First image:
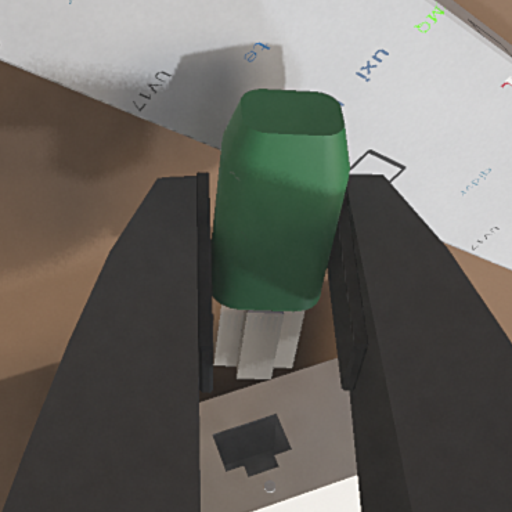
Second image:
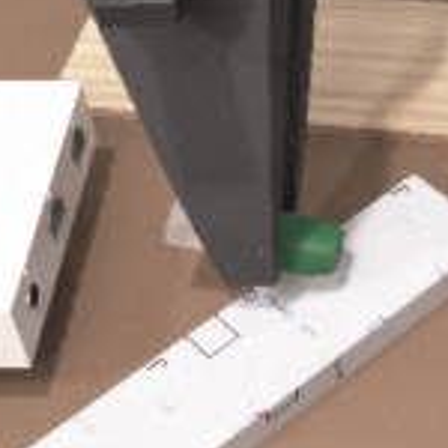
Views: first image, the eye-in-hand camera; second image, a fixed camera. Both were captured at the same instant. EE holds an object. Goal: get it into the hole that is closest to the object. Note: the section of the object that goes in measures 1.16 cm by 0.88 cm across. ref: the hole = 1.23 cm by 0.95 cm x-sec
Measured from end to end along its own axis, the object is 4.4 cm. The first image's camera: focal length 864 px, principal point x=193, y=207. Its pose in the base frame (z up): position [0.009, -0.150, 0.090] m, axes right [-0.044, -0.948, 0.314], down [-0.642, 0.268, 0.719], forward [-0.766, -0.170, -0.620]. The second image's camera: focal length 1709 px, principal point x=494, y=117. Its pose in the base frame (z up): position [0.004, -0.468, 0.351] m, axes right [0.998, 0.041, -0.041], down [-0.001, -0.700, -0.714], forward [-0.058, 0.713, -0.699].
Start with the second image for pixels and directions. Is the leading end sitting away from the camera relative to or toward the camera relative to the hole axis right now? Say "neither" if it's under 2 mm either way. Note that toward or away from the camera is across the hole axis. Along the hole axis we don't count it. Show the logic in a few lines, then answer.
The second image: leading end at x=173, y=221, hole at x=57, y=218
The first image: leading end at x=251, y=349, hole at x=251, y=441
Let g be the gap along the axis, d the offset away from the second image's camera, and s the offset downward in the second image
s ≈ 0.6 mm
In the second image it looks 29.0 mm out along the axis: 0.95 g + 0.3 d = 29.0
In the first image it looks -0.2 mm across the axis (right is positive): -0.9 d + 0.44 s = -0.2
Solving: g = 30.4 mm, d = 0.5 mm
=> neither

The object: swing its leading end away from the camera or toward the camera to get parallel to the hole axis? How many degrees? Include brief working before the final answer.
If it were straight, the object would be seen about 76° from end-on
It's seen about 75° from end-on
Its tail end leans 76 - 75 = 1° toward the camera, so its leading end points away from the camera
=> toward, 1 degree

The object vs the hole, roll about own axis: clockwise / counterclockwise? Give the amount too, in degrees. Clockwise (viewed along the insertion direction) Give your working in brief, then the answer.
Across its leading end, its midline runs from x=172, y=235 to x=173, y=206
Matched to the hole, that would run from x=174, y=232 to x=171, y=209
So it's rolled about 18° clockwise
=> clockwise, 18 degrees

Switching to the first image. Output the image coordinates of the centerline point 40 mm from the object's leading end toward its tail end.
x=287, y=139

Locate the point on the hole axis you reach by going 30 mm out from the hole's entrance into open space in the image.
x=253, y=355

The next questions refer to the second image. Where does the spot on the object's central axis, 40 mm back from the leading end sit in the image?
x=323, y=248

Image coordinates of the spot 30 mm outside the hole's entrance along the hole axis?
x=171, y=219

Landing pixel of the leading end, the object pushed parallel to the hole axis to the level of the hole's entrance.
x=58, y=221

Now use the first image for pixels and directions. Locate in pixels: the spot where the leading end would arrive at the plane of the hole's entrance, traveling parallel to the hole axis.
x=250, y=437
